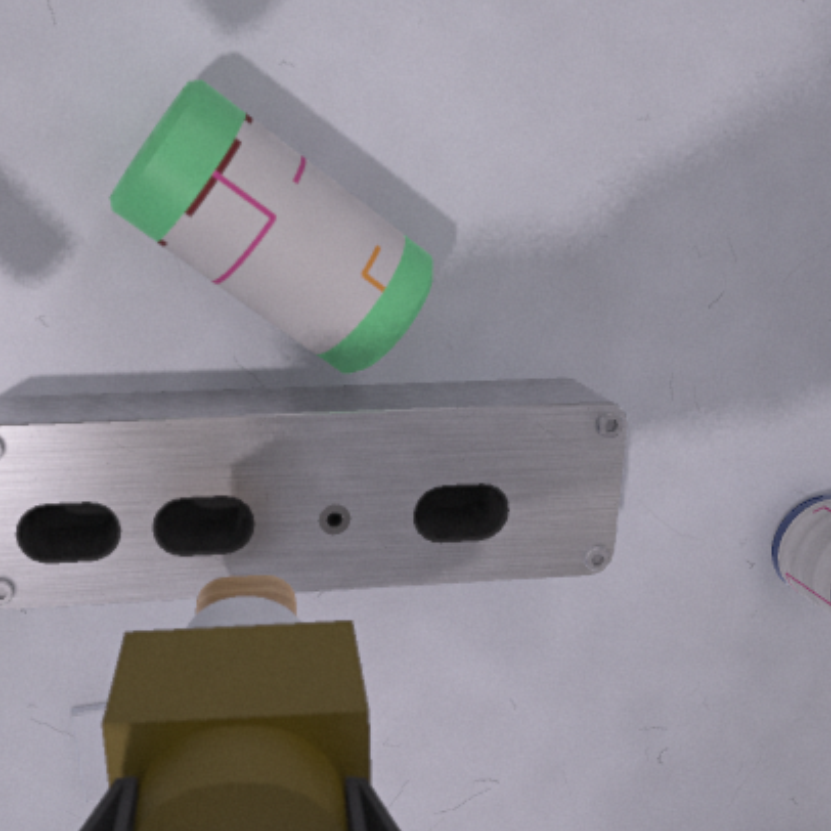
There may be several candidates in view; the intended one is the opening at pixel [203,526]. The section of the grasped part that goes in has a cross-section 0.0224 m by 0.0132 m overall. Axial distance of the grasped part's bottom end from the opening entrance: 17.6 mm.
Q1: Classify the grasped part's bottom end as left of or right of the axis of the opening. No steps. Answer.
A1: right

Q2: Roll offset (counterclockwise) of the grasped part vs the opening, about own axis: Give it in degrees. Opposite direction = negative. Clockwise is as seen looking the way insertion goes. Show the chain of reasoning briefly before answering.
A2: Across its tip, its midline runs from [199, 603] to [292, 598]
Matched to the opening, that would run from [199, 601] to [292, 601]
So it's rolled about 3° counterclockwise
Answer: 3

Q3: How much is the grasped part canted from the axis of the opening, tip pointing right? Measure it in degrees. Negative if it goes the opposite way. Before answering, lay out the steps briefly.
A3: Tip at [246, 601]
50 mm back along its center line: [243, 731]
If it were straight, that would be at [278, 728]
The difference has a component of 35.3 px left
At about 5.6 px/mm, that's 35.3 / 5.6 = 6.3 mm
Its tail end leans asin(6.3 / 50) = 7° that way, so its tip points right
Answer: 7

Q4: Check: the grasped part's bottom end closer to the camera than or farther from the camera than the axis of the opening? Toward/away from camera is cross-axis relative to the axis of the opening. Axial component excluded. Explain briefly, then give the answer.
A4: Tip at [246, 601], opening at [203, 526]
Gap along the axis ≈ 17.6 mm
Pushed straight in, it lands at [237, 567]
Its miss has a component of 48.4 px farther from the camera
Scale that way ≈ 3.82 px/mm
Offset = 48.4 / 3.82 = 12.7 mm
Answer: farther
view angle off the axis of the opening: 23 deg
